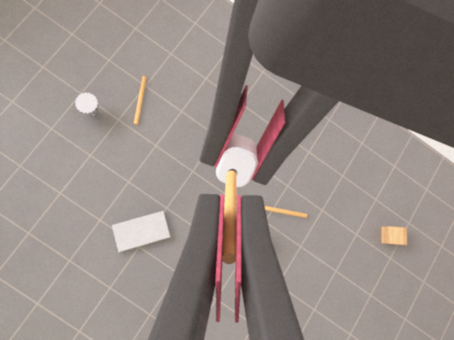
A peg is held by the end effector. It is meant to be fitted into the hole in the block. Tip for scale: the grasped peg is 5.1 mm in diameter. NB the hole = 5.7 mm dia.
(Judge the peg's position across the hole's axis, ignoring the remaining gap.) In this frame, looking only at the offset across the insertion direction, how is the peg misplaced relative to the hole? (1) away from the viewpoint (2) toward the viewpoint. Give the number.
2

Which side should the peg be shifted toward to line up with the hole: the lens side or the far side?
the far side

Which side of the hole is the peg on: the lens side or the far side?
the lens side
